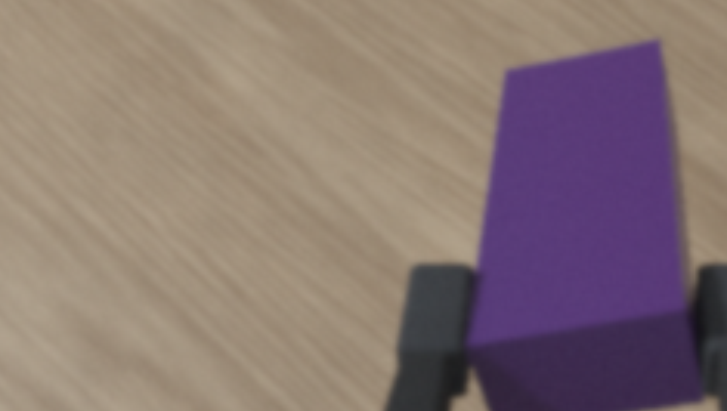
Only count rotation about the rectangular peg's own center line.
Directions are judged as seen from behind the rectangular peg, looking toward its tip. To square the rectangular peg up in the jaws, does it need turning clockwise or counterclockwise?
clockwise
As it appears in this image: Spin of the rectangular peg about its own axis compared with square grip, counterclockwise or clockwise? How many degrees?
counterclockwise, 12.7°
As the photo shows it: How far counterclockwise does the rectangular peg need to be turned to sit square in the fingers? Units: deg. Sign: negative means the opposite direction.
-12.7
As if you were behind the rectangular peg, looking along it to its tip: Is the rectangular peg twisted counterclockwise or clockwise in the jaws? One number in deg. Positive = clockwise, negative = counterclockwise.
-12.7
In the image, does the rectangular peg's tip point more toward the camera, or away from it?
away
